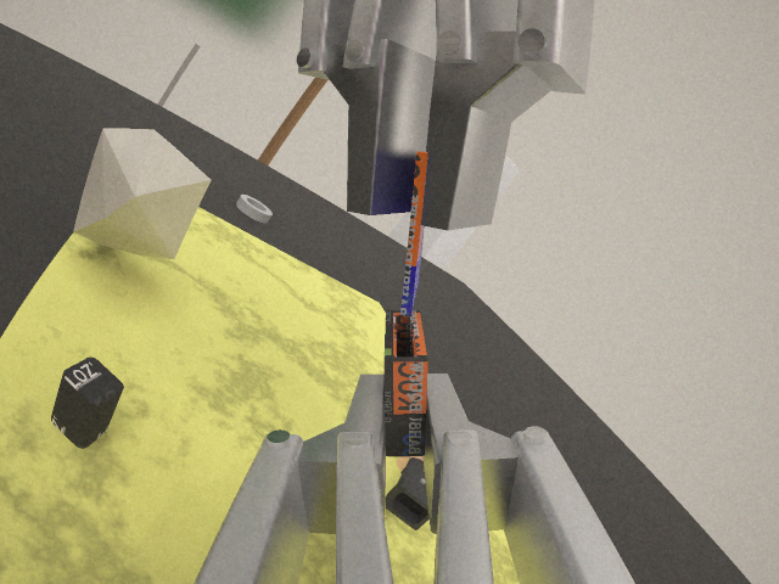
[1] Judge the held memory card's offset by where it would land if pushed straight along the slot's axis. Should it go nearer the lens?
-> No
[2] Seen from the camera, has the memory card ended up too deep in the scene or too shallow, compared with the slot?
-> Too shallow
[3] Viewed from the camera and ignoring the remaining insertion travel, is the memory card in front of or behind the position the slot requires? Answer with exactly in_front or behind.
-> in_front
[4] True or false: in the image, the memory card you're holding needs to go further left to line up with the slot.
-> True
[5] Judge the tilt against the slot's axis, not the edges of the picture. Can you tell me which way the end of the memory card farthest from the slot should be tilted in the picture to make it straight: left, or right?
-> Left
